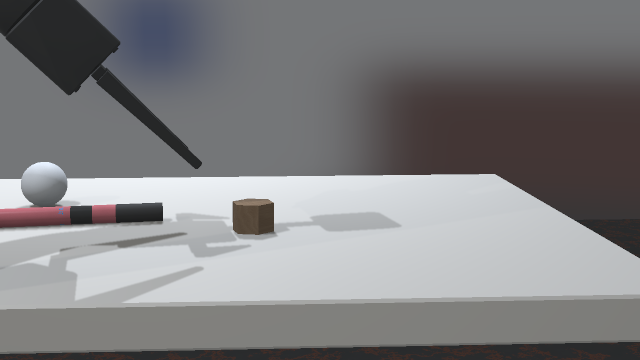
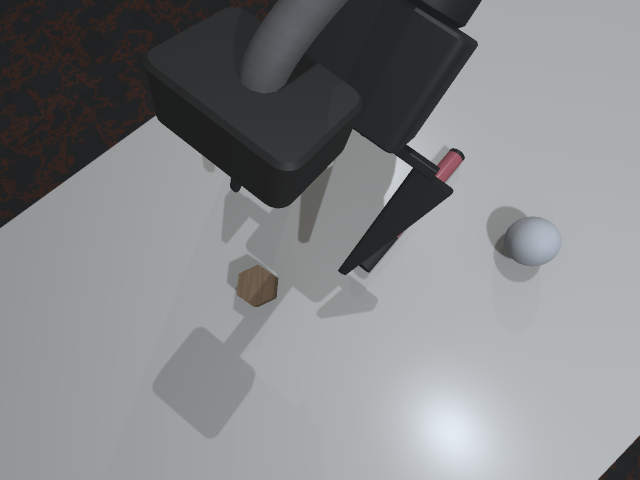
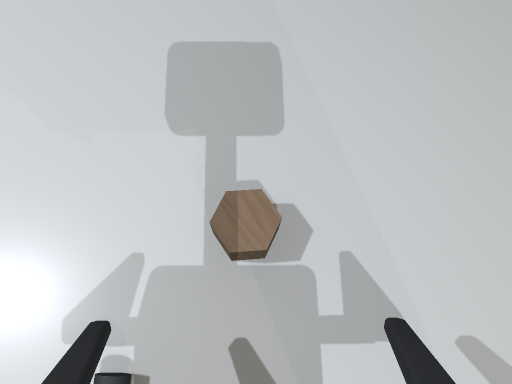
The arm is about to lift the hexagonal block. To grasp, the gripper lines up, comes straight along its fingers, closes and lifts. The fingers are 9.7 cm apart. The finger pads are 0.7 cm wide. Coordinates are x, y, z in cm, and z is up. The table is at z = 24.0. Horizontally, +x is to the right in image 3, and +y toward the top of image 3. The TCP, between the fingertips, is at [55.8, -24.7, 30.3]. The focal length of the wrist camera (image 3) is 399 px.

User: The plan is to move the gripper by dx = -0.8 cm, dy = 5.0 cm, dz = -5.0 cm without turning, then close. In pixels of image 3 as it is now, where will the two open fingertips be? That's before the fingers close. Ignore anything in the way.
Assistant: [139, 223] and [328, 222]

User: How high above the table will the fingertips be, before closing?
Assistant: 1.3 cm

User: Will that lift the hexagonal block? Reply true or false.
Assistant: true
